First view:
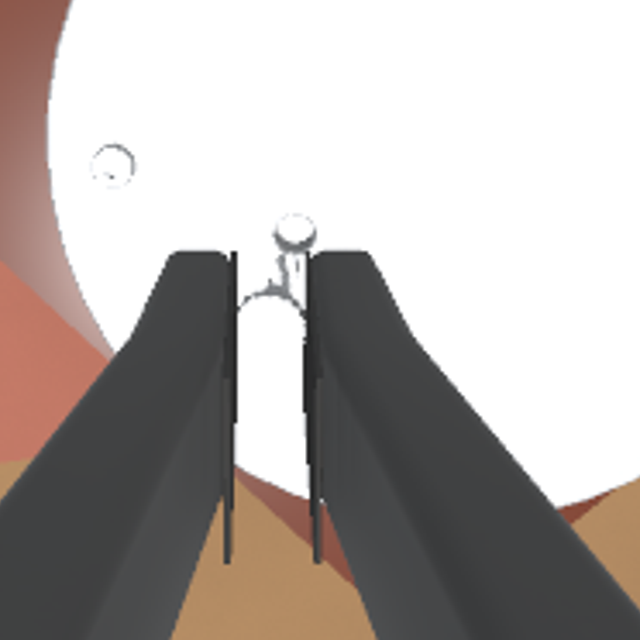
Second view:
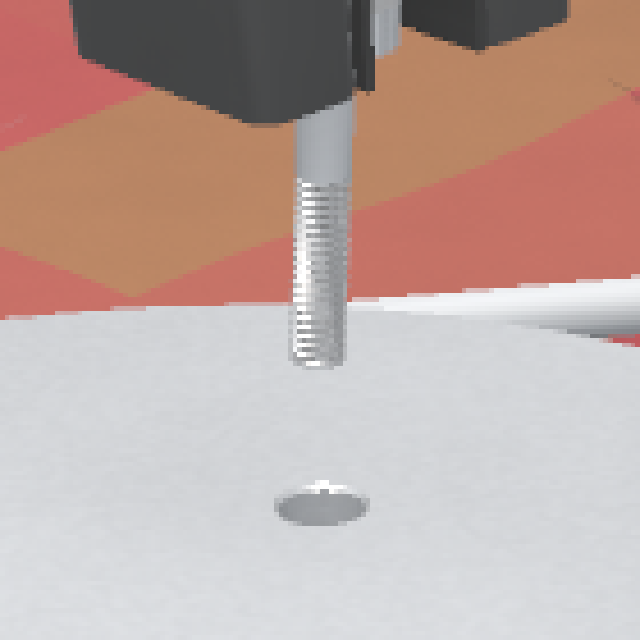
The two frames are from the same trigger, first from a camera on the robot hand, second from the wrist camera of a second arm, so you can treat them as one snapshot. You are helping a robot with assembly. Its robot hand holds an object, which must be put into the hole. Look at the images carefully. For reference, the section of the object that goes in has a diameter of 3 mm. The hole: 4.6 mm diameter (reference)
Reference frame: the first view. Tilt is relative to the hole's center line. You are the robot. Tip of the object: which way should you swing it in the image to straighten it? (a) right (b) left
b
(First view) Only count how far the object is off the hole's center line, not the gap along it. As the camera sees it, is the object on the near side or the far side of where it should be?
the far side
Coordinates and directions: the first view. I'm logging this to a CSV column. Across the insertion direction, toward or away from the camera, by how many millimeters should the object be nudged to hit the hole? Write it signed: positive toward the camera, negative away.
1
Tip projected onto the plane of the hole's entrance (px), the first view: (288, 242)
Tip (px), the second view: (317, 359)
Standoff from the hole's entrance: 0.8 cm
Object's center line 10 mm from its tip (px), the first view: (278, 296)
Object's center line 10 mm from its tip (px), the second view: (323, 175)
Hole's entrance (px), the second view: (321, 504)
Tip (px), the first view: (286, 265)
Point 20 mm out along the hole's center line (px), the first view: (292, 295)
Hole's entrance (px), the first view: (294, 235)
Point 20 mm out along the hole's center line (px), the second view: (311, 146)
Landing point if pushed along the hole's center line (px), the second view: (321, 494)
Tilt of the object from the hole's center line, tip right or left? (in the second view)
Left
